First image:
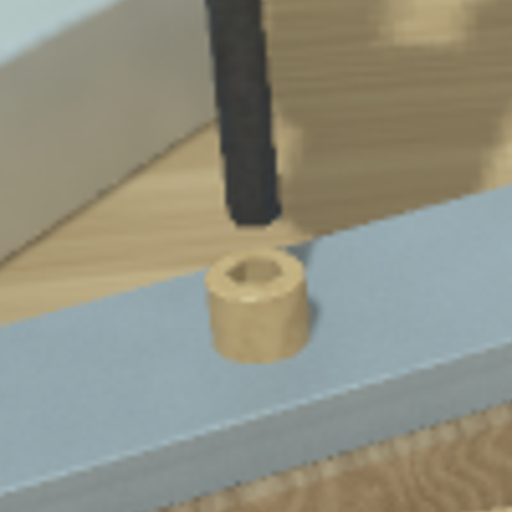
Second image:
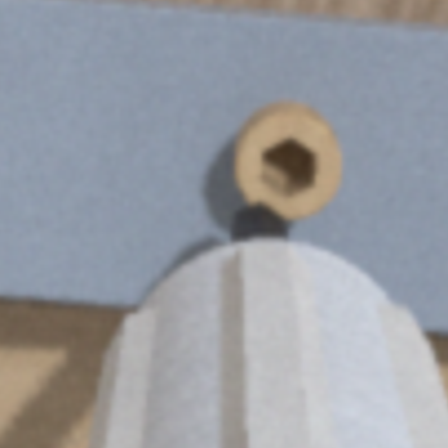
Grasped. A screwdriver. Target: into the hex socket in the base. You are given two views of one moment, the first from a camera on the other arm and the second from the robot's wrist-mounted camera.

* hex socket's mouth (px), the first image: (254, 272)
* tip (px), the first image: (254, 218)
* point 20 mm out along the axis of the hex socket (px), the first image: (237, 103)
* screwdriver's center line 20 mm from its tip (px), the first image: (238, 51)
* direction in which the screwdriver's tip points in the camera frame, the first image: [0.11, 0.92, 0.38]
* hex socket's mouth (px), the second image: (288, 168)
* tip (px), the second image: (257, 229)
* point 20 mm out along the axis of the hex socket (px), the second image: (296, 209)
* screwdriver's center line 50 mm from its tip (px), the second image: (266, 367)
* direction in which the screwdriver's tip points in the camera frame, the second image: [0.00, -0.14, 0.99]
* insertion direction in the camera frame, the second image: [-0.01, -0.14, 0.99]
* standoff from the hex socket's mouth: 3 mm
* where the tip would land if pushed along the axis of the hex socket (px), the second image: (257, 222)
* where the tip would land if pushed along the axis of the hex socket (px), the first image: (257, 242)
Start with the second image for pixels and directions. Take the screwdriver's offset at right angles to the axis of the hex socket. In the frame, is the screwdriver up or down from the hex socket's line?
It's down from the line in the frame.
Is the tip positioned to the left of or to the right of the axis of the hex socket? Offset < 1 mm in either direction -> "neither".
left
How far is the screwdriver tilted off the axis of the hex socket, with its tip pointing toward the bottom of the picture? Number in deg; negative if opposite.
0
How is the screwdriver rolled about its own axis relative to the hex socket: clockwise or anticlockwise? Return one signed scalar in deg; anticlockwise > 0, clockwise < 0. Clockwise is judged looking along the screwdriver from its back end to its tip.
-1
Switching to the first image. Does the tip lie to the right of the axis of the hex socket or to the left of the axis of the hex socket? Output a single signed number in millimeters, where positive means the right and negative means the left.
1
